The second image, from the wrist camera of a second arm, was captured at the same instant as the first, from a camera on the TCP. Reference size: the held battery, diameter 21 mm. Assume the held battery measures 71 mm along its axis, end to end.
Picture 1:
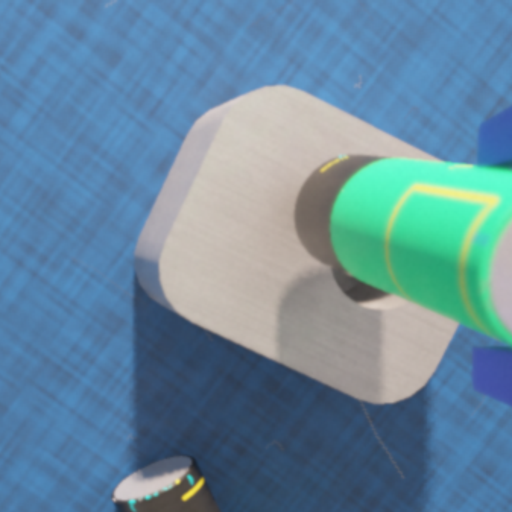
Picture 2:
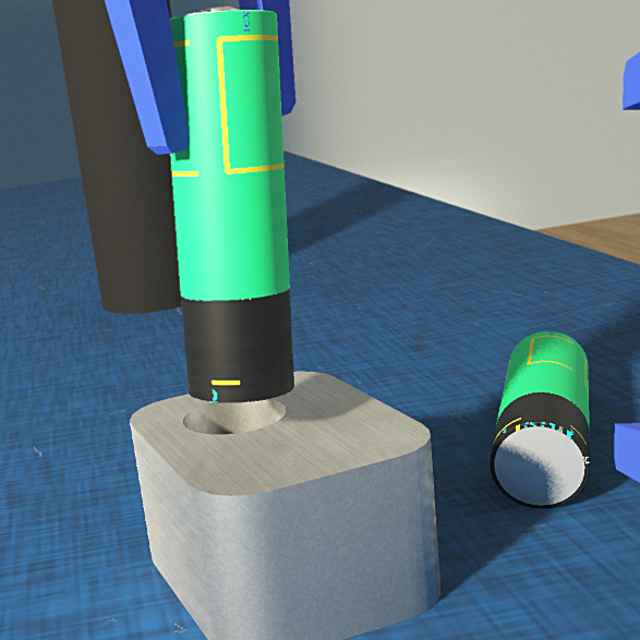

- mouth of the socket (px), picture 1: (384, 253)
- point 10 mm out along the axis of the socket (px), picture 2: (228, 370)
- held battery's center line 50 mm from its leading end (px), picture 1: (483, 247)
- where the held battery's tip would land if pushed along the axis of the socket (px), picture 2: (246, 436)
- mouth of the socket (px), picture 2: (234, 415)

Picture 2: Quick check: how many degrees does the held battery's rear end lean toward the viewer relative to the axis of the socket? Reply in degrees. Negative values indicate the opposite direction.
-4
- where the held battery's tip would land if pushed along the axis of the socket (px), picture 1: (330, 211)
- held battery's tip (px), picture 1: (349, 211)

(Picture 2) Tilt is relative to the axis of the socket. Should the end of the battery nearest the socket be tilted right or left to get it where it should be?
right

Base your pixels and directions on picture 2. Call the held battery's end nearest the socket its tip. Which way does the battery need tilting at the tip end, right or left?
Right
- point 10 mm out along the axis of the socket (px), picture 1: (405, 255)
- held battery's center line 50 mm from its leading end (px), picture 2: (225, 130)
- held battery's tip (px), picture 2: (241, 390)
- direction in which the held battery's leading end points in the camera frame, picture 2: [0.07, 0.97, 0.23]

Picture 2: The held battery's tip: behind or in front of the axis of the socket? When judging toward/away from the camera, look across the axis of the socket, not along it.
in front

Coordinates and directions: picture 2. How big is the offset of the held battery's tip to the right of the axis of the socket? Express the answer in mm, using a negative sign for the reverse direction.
2.0

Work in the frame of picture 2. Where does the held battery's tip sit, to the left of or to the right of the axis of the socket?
right

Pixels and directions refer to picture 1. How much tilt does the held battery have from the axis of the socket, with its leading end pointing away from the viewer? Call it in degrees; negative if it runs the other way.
-1

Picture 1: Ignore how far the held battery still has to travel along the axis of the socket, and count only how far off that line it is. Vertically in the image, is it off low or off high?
High
